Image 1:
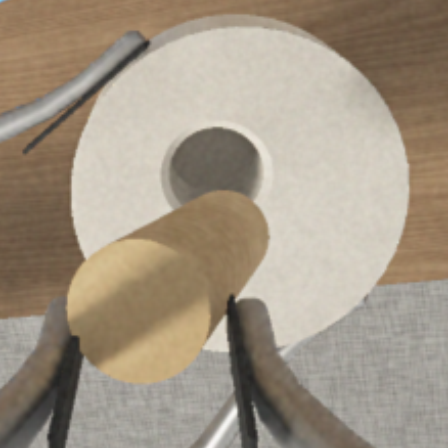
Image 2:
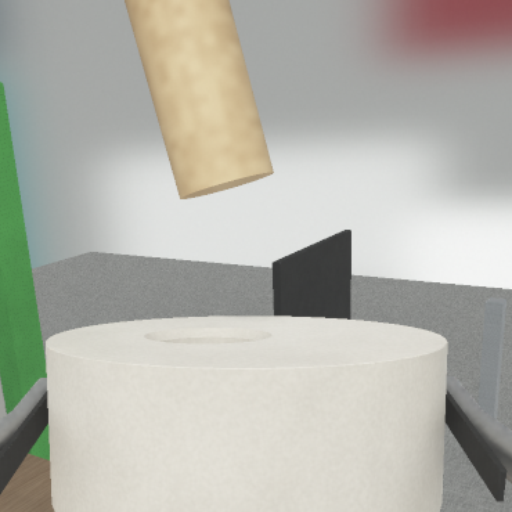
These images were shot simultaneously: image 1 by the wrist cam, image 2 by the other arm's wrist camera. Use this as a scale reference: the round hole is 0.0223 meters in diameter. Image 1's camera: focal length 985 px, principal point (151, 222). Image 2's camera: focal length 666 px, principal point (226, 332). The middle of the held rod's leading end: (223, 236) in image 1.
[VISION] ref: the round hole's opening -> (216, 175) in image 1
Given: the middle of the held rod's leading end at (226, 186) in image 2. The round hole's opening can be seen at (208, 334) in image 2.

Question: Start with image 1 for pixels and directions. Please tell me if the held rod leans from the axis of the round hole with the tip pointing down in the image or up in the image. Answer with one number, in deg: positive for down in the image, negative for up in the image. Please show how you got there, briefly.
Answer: Tip at (223, 236)
50 mm back along its center line: (178, 275)
If it were straight, that would be at (239, 333)
The difference has a component of 52.5 px up in the image
At about 5.99 px/mm, that's 52.5 / 5.99 = 8.8 mm
Its rear end leans asin(8.8 / 50) = 10° that way, so its tip points down in the image
=> 10
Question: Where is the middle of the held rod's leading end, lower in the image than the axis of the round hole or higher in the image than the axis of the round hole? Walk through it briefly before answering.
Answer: Tip at (223, 236), round hole at (216, 175)
Gap along the axis ≈ 29.4 mm
Pushed straight in, it lands at (217, 197)
Its miss has a component of 22.0 px down in the image
Scale that way ≈ 4.16 px/mm
Offset = 22.0 / 4.16 = 5.3 mm
=> Lower
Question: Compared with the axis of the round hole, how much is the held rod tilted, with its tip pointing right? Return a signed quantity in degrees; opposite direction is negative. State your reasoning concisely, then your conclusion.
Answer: Tip at (223, 236)
50 mm back along its center line: (178, 275)
If it were straight, that would be at (239, 333)
The difference has a component of 62.1 px left
At about 6.43 px/mm, that's 62.1 / 6.43 = 9.7 mm
Its rear end leans asin(9.7 / 50) = 11° that way, so its tip points right
=> 11
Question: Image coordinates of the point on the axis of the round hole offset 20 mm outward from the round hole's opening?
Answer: (220, 198)
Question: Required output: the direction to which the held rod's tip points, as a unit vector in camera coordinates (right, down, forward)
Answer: [0.21, -0.11, 0.97]
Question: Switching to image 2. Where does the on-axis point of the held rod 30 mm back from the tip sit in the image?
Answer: (184, 28)
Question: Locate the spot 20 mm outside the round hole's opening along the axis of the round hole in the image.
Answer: (207, 235)
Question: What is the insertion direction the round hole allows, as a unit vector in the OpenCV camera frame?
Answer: [0.01, 0.99, 0.12]
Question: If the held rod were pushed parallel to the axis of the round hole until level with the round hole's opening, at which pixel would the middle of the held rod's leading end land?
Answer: (227, 337)
